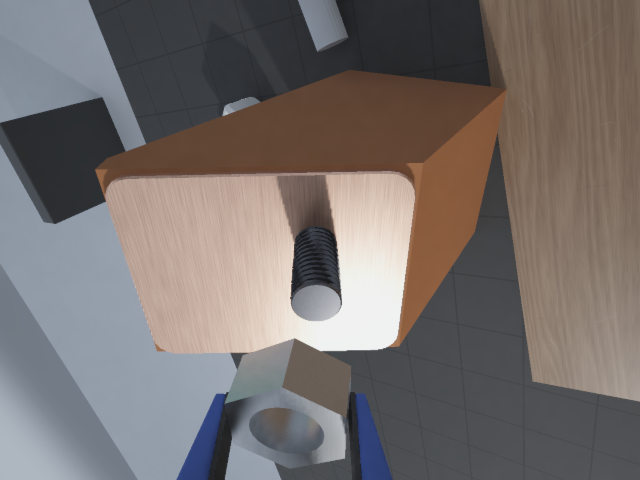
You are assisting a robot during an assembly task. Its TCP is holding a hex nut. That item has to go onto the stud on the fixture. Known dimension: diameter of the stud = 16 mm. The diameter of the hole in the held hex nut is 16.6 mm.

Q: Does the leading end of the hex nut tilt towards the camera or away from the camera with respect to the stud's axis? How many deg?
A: 0°
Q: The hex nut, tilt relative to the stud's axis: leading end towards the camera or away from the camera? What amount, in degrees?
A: 0°
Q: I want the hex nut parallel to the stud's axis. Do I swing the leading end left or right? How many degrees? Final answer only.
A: 9° left
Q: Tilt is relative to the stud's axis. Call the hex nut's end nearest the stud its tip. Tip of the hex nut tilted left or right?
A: Right
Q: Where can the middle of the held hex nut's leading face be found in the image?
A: (297, 380)
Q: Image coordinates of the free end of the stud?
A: (316, 304)
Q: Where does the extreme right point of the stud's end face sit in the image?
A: (340, 304)
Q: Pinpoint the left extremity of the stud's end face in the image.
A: (292, 303)
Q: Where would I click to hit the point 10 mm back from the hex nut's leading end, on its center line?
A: (289, 417)
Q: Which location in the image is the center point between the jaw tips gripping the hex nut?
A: (291, 404)
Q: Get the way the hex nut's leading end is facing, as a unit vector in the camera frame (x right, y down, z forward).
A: [0.14, -0.55, 0.83]
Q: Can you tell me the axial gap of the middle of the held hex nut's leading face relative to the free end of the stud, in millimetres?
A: 27.5
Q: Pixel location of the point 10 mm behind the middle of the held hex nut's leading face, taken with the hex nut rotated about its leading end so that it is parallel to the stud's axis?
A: (296, 417)
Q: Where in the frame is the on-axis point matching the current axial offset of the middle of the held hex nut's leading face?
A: (317, 380)
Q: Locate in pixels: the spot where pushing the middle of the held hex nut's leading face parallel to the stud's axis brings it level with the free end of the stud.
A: (300, 304)
